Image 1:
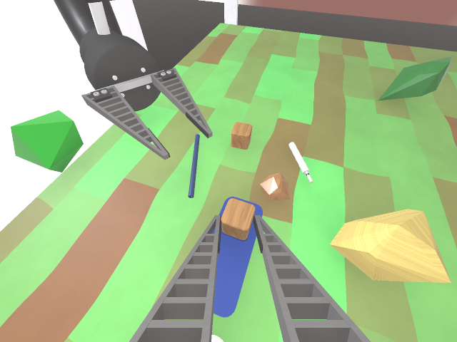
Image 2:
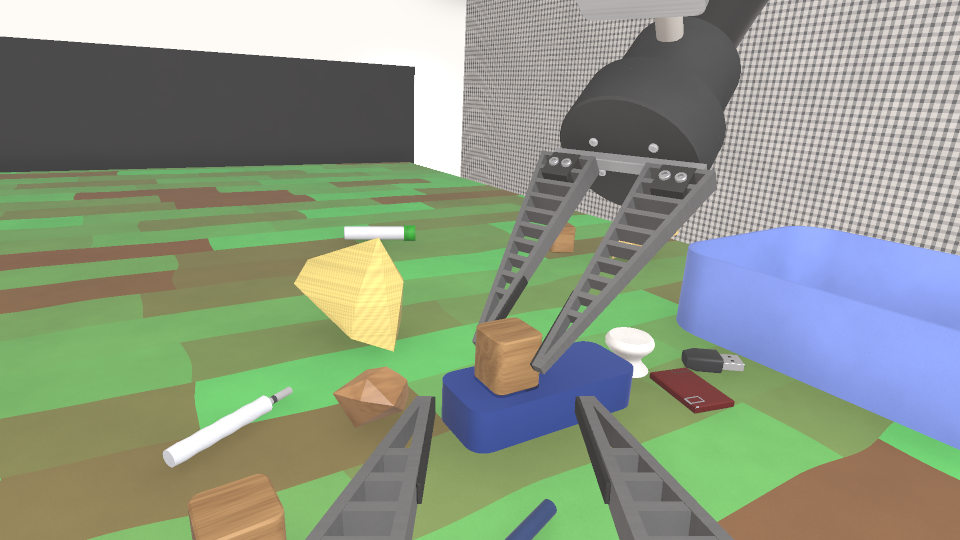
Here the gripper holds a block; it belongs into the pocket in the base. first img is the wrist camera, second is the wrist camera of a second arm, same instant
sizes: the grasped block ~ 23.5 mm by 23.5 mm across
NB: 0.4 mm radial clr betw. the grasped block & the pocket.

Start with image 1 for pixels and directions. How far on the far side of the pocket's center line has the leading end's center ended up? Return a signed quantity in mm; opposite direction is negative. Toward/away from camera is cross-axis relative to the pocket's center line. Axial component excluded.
0
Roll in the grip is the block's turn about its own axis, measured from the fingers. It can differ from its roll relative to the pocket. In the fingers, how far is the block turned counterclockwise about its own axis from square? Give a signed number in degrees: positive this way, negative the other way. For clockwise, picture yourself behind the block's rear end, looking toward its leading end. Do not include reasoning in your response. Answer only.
-21
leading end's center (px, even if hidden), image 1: (237, 224)
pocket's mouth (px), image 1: (237, 225)
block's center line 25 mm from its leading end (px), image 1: (238, 213)
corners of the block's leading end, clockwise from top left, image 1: (230, 210), (252, 218), (245, 240), (221, 231)
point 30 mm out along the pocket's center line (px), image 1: (238, 211)
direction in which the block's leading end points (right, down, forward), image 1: [0.00, 0.59, 0.81]
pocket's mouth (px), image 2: (505, 381)
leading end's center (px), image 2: (505, 380)
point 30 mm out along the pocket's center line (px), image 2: (510, 320)
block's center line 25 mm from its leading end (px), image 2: (509, 330)
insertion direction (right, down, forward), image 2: [-0.04, 0.95, 0.31]
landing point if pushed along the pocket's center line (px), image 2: (505, 381)
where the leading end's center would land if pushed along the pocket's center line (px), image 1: (237, 225)
